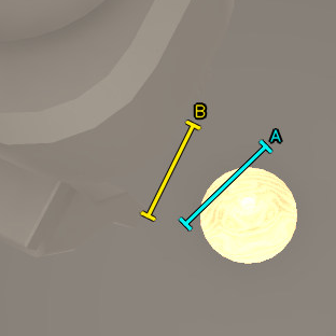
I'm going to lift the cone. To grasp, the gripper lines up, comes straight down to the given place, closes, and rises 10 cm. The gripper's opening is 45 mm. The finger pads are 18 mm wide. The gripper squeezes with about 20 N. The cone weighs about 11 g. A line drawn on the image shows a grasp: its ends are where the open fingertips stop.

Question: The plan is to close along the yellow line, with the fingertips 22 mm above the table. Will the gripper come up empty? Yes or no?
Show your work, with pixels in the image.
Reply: Open fingertips: [148, 216] and [193, 125]
Way in: clear.
Between the pads: nothing. They close 22 mm to the side of it.
Answer: Yes
